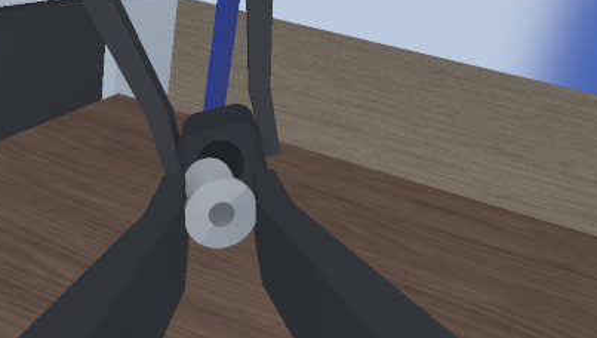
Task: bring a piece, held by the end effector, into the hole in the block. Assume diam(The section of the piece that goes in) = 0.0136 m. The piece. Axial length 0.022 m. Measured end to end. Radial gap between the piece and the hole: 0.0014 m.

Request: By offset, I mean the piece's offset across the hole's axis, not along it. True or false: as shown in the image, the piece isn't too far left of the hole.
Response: False
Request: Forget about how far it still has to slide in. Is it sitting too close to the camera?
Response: Yes
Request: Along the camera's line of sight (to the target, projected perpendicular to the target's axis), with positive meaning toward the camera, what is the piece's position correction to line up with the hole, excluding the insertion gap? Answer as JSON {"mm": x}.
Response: {"mm": -5.7}
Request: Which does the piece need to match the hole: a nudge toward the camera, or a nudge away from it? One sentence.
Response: It needs a nudge away from the camera.
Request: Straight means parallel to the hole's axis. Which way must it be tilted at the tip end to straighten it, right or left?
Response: right
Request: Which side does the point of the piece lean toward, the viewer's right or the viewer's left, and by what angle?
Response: The viewer's left, 9°
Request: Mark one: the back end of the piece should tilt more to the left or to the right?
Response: left
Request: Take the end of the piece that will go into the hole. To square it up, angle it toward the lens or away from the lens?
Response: Away from the lens
